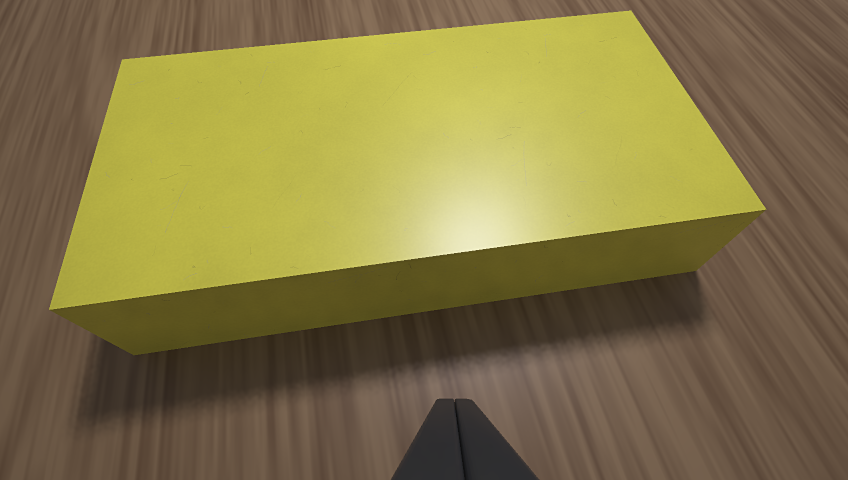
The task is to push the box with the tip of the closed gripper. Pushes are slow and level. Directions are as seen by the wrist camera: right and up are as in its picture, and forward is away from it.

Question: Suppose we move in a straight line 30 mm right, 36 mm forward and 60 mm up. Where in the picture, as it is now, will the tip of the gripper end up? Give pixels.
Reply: (519, 228)

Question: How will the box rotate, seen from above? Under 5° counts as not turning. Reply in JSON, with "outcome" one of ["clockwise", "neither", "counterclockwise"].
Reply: {"outcome": "counterclockwise"}

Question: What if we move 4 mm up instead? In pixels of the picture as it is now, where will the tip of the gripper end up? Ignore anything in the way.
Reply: (454, 391)
